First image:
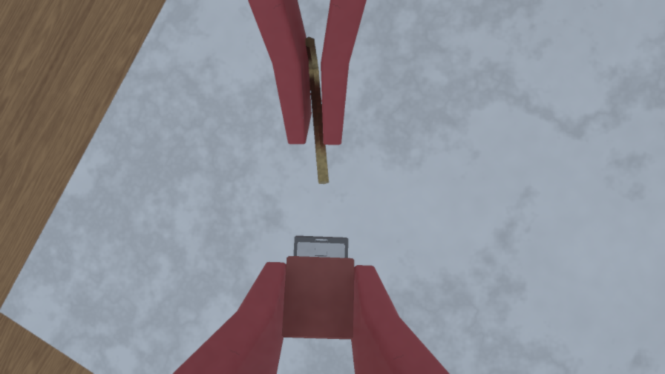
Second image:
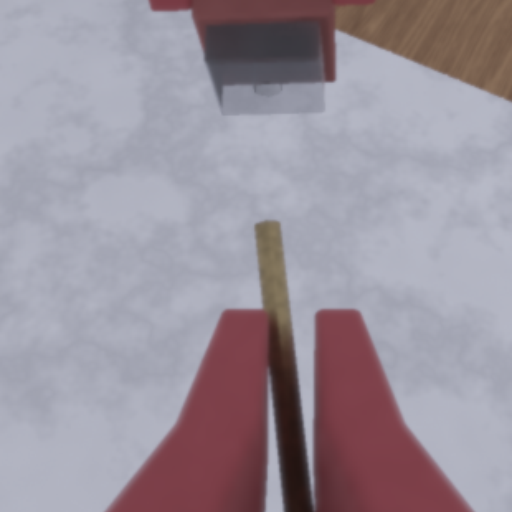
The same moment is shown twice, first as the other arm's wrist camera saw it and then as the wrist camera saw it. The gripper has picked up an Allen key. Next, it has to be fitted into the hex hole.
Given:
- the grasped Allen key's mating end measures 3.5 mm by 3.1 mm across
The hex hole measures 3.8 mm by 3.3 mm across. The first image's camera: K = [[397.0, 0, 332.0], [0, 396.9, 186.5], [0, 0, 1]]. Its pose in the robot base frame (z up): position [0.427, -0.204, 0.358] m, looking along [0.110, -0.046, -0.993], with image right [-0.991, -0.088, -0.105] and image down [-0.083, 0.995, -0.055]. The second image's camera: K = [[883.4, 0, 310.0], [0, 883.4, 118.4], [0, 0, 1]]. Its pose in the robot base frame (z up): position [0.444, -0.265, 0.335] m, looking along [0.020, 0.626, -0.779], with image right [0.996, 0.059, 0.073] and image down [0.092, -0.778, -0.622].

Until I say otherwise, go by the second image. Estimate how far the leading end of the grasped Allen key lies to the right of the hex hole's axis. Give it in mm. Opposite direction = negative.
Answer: 0.3
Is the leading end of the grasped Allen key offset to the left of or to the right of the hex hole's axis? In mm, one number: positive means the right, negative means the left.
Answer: 0.3
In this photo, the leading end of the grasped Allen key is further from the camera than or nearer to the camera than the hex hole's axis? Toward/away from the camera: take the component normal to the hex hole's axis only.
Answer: further
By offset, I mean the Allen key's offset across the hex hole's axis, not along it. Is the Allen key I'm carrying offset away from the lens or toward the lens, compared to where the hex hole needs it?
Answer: It's offset away from the lens.
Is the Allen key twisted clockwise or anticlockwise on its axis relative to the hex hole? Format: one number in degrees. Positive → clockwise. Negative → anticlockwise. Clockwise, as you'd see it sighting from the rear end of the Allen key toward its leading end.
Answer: 5
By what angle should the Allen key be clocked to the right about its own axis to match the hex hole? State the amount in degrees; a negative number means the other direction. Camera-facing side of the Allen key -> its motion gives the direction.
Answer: -5
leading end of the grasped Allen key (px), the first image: (323, 182)
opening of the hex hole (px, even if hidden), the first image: (321, 239)
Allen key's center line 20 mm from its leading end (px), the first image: (318, 118)
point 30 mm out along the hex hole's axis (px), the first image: (325, 135)
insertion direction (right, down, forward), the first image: [-0.03, 0.97, -0.26]
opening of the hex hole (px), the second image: (267, 89)
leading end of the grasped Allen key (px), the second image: (267, 224)
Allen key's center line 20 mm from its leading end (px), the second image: (286, 400)
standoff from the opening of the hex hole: 16.6 mm
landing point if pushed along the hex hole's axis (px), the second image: (269, 99)
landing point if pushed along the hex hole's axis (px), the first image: (321, 241)
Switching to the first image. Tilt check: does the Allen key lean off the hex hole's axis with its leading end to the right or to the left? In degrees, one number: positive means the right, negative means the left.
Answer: 7
